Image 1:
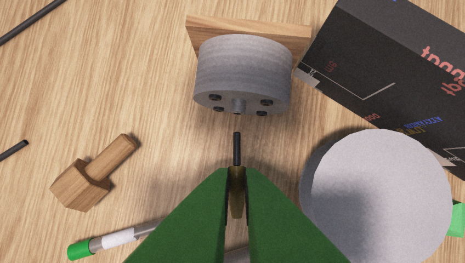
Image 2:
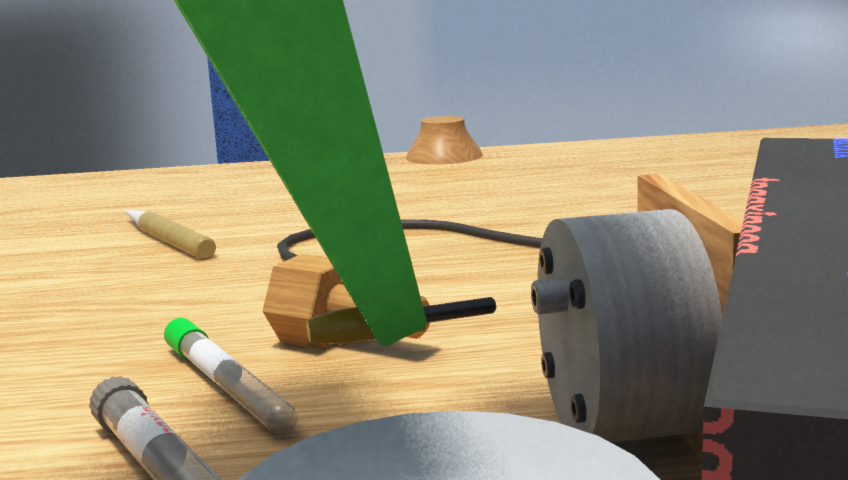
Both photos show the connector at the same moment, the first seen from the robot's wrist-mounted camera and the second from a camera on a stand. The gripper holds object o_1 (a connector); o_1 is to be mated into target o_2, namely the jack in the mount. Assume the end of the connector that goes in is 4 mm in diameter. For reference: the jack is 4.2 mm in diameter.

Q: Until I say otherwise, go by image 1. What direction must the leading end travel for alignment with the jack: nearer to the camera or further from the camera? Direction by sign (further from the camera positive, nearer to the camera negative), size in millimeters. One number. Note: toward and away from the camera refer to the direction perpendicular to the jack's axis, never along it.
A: -1
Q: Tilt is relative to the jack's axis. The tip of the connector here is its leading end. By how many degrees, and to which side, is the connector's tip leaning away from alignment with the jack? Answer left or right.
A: 6 degrees, left
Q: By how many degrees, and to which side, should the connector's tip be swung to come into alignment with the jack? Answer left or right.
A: 6 degrees, right
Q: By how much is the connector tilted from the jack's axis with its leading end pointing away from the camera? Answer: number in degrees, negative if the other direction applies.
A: -1
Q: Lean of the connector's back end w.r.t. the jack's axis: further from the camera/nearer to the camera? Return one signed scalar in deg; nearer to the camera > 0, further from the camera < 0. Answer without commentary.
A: -1
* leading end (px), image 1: (236, 132)
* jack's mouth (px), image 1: (237, 113)
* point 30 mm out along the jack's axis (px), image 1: (231, 169)
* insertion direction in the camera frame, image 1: [0.10, -0.99, 0.12]
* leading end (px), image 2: (494, 304)
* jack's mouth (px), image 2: (534, 297)
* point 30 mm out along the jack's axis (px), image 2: (410, 309)
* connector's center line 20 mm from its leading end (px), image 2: (412, 316)
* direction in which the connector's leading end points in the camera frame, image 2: [0.97, -0.12, 0.23]
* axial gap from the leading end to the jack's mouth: 10 mm
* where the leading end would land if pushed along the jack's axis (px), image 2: (535, 300)
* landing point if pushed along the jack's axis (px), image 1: (238, 113)
